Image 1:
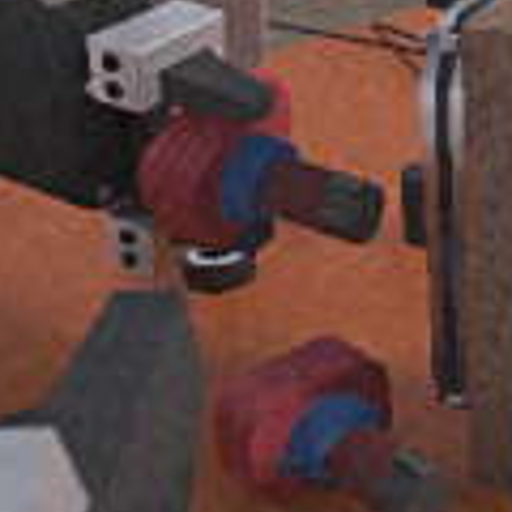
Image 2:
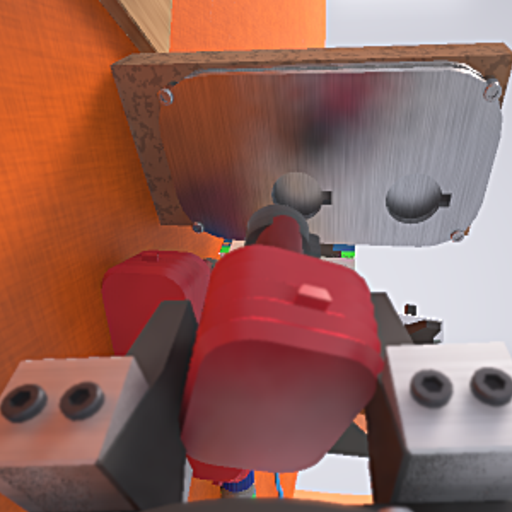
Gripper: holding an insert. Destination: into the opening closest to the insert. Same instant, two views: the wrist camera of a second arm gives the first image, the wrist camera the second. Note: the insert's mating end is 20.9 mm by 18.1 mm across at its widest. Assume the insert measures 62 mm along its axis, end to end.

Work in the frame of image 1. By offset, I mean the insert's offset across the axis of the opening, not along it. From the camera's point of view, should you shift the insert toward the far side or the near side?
The near side
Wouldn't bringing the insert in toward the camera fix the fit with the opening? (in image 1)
Yes
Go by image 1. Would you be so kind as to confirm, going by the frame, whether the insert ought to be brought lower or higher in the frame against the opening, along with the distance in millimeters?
Lower, 2.3 mm
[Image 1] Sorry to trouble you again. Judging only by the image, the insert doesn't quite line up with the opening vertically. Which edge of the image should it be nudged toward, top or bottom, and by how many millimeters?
Bottom, 2.3 mm
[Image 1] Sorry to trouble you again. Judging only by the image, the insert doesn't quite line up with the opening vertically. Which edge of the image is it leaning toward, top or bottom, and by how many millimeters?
Top, 2.3 mm
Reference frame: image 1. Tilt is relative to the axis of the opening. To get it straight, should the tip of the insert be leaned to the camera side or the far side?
Lean it 7° to the camera side.
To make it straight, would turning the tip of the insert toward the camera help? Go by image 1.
Yes
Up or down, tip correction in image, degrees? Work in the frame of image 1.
Up 7°
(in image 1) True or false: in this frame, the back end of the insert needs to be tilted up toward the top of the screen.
False
